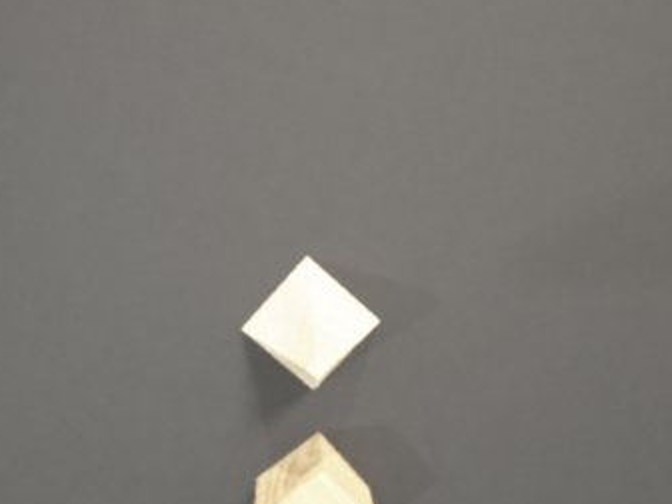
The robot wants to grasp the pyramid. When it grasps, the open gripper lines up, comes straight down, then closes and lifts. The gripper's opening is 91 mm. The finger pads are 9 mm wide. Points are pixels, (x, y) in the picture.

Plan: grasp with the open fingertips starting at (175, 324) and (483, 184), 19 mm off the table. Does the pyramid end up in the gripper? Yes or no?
No
